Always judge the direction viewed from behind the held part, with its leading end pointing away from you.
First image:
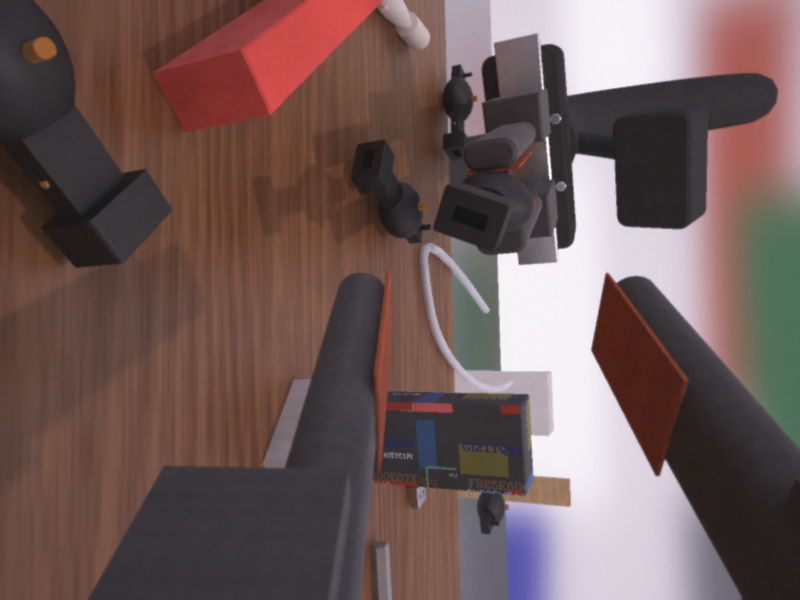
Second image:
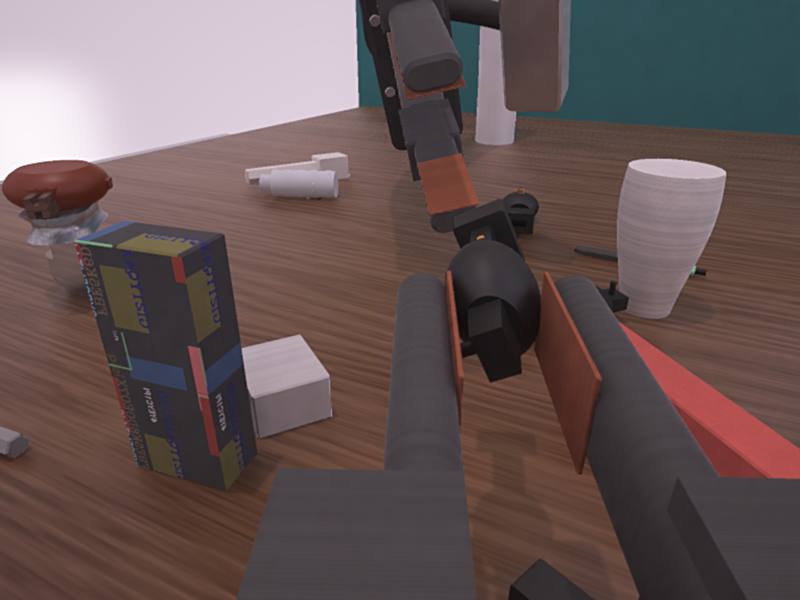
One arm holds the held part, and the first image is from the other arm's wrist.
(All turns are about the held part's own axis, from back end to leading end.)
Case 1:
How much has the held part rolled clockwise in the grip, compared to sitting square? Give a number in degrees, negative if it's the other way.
-25

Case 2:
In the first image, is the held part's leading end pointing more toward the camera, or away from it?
toward

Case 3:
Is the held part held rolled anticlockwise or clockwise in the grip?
anticlockwise
